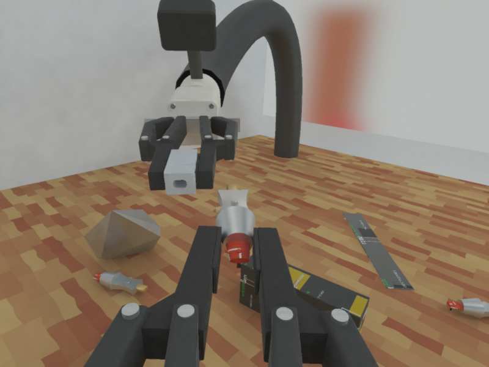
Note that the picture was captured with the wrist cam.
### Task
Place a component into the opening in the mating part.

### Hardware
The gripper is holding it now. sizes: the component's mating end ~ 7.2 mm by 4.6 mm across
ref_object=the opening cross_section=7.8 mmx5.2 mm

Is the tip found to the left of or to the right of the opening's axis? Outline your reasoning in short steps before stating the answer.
Tip at (232, 187), opening at (179, 184)
Gap along the axis ≈ 0.9 mm
Pushed straight in, it lands at (232, 186)
Its miss has a component of 52.2 px to the right
Scale that way ≈ 1.77 px/mm
Offset = 52.2 / 1.77 = 29.5 mm
Answer: right
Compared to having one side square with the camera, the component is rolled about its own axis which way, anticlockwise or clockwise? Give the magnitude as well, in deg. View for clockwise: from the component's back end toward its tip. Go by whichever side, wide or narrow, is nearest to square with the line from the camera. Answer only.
clockwise, 6 degrees
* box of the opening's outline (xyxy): [172, 179, 186, 188]
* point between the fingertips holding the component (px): (237, 238)
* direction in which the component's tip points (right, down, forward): [-0.07, -0.48, 0.87]
